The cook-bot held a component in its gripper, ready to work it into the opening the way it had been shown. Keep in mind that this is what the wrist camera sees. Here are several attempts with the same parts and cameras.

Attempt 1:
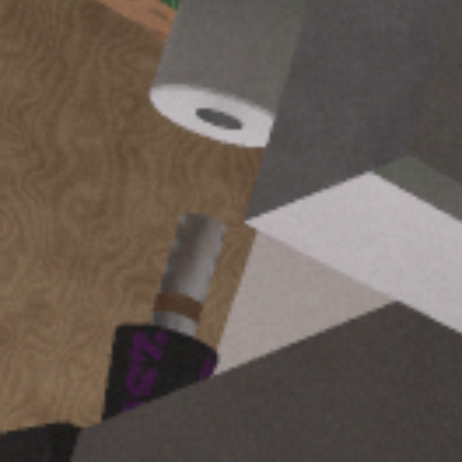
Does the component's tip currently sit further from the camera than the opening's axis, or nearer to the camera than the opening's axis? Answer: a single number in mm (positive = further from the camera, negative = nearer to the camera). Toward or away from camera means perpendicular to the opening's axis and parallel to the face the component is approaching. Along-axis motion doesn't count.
-5.2
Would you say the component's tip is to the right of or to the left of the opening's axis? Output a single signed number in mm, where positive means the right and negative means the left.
2.3
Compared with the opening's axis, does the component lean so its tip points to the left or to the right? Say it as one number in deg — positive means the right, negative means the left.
-1.6
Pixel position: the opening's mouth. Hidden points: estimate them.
(219, 119)
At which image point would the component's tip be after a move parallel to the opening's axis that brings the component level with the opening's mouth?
(240, 112)
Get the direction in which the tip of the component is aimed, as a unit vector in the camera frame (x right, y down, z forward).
[0.30, -0.94, 0.15]

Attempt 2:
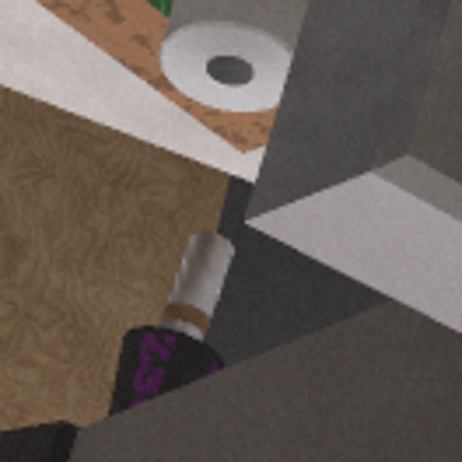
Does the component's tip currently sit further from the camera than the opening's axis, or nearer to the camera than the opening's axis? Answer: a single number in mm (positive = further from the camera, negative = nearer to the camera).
3.3
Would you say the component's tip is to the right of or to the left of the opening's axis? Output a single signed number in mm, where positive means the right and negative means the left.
3.0
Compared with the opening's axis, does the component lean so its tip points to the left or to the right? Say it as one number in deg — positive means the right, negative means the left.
5.2
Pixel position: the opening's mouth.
(229, 70)
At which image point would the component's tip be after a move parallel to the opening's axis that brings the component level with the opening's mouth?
(249, 90)
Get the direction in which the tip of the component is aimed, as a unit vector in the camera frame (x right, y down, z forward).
[0.34, -0.89, 0.29]

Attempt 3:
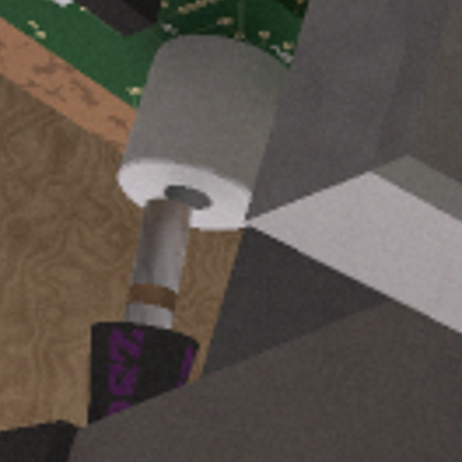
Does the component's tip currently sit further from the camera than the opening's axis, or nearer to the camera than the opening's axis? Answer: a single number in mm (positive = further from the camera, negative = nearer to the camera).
-8.2
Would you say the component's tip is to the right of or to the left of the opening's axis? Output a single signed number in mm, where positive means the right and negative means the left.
-1.9
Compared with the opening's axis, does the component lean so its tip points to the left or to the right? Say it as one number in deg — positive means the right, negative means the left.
-6.6
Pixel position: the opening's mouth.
(187, 197)
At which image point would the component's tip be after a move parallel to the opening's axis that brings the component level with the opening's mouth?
(181, 166)
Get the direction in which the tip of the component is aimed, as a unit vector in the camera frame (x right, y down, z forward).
[0.18, -0.98, 0.08]

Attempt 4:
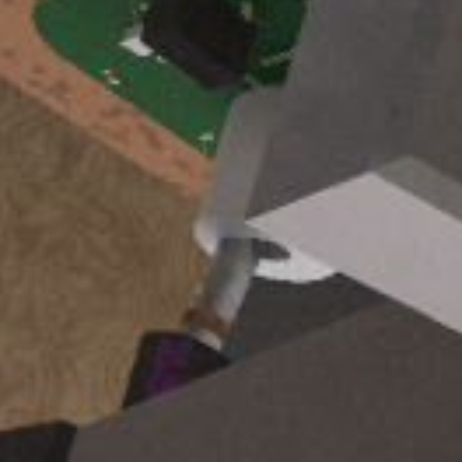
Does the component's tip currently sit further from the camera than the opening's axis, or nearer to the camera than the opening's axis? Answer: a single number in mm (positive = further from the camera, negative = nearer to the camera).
0.6
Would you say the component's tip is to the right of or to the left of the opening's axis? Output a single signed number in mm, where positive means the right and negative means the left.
-3.1
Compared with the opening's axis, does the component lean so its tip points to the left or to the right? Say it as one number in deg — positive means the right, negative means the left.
7.1
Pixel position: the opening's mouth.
(265, 250)
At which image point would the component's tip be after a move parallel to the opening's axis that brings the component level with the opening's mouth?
(240, 245)
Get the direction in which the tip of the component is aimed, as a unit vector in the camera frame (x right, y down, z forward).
[0.42, -0.87, 0.24]
